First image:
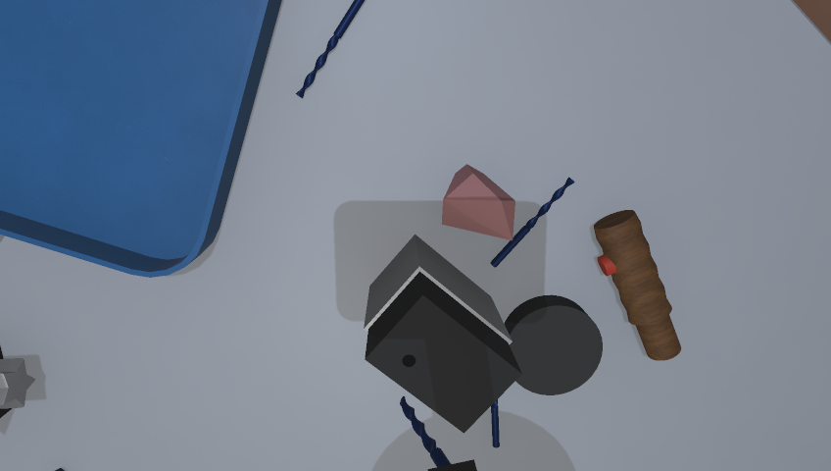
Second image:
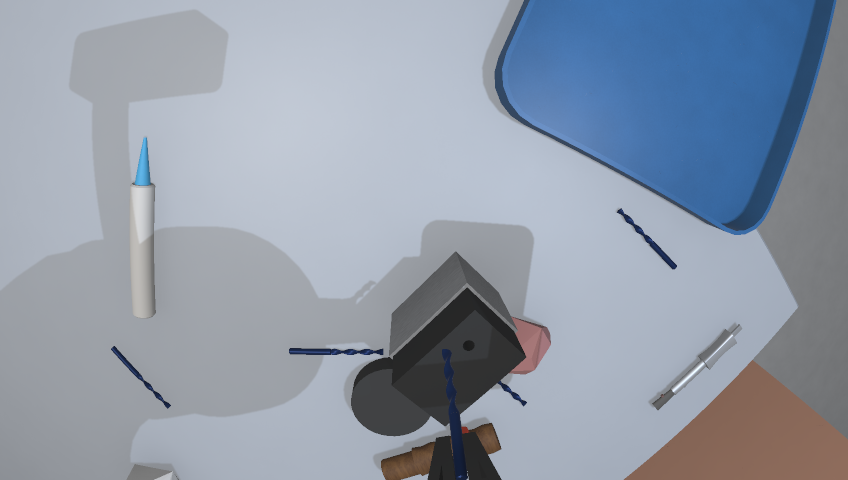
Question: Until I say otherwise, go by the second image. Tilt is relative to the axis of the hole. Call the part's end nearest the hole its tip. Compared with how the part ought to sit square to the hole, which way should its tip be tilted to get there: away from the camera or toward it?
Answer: Away from the camera
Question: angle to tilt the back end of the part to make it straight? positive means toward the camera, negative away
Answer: +18°
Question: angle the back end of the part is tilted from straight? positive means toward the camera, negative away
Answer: -18°
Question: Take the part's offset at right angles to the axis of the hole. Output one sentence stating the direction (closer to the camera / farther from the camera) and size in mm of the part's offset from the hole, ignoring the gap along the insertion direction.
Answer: The part is 4.9 mm closer to the camera.
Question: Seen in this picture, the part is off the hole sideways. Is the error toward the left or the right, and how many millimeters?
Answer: Toward the left, 8.5 mm
